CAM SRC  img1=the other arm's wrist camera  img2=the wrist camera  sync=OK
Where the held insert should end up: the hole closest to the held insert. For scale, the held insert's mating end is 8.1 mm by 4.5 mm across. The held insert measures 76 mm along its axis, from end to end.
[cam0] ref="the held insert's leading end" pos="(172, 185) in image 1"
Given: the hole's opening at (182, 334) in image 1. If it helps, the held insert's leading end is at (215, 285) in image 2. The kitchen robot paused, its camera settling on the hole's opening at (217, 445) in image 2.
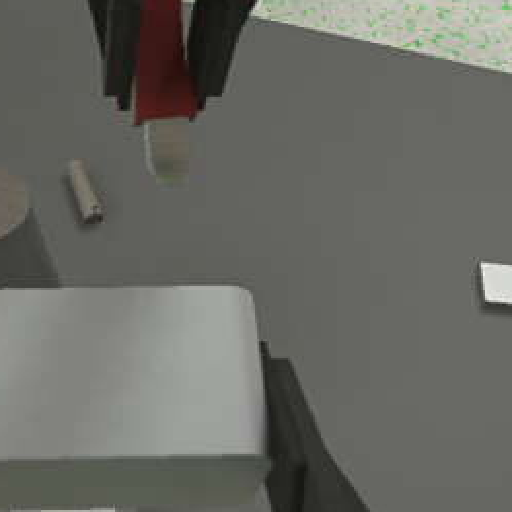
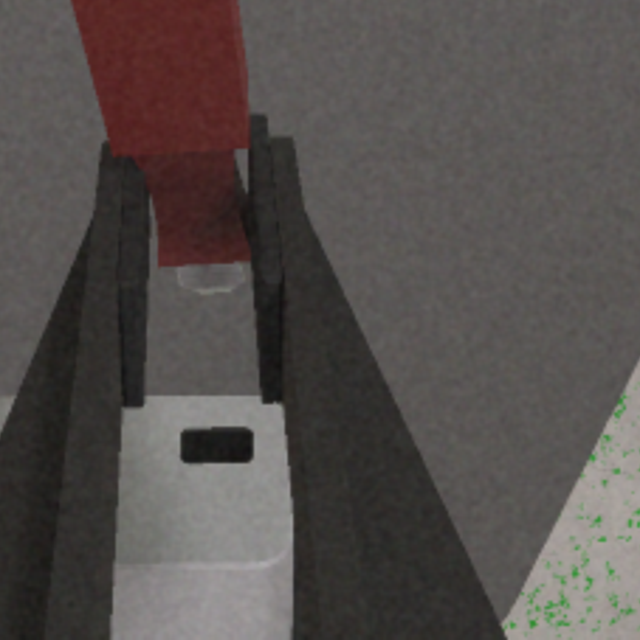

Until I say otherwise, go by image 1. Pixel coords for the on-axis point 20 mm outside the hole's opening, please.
(174, 230)
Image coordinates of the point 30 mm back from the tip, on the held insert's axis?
(155, 29)
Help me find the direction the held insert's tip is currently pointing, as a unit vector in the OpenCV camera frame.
[0.10, 0.98, -0.18]
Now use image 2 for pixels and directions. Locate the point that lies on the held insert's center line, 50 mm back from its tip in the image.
(169, 51)
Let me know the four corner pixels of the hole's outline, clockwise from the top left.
(183, 429), (250, 429), (251, 461), (182, 461)
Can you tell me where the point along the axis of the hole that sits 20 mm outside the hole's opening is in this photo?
(215, 327)
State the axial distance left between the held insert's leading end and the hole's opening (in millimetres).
28.3 mm
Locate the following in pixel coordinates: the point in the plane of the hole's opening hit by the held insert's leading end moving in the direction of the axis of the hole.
(217, 455)
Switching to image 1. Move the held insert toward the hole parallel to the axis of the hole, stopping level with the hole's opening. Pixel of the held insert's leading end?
(184, 330)
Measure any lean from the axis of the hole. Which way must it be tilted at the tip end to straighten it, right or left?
left
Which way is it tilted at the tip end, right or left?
right
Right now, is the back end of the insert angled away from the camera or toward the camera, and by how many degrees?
Toward the camera, 24 degrees
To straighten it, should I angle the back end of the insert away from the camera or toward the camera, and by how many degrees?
Away from the camera, 24 degrees
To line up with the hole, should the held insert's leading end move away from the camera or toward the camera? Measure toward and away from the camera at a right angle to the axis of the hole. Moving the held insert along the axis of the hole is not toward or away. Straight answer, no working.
away
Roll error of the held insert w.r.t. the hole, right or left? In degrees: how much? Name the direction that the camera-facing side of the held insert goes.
0°
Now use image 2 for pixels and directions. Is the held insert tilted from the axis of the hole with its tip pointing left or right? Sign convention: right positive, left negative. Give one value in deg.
5
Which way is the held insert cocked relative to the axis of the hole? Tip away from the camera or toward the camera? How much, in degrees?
away, 23°
